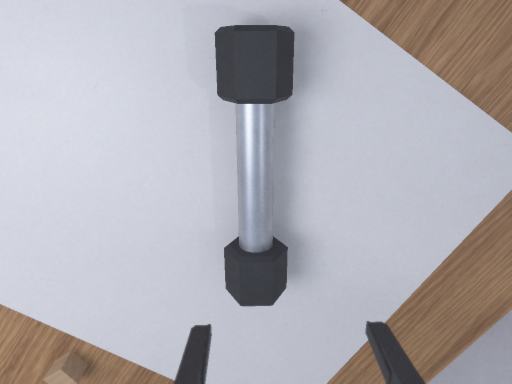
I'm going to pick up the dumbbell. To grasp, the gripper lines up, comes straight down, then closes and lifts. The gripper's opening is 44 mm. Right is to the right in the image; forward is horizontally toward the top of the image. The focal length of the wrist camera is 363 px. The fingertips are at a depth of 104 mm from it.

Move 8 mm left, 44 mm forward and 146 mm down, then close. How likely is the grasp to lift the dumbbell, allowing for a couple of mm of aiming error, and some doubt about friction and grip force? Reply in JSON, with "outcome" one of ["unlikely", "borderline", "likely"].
{"outcome": "borderline"}

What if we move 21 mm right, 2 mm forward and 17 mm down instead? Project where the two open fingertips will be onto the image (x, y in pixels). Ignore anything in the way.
[281, 285] and [415, 283]

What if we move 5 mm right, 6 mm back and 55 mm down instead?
[236, 249] and [338, 247]

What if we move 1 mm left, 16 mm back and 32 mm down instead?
[218, 302] and [332, 300]

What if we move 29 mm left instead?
[107, 330] and [262, 327]

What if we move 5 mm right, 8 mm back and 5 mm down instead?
[231, 336] and [375, 334]

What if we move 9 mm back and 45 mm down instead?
[223, 268] and [330, 266]

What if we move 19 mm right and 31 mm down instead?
[272, 267] and [392, 265]

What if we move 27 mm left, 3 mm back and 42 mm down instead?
[153, 260] and [265, 258]
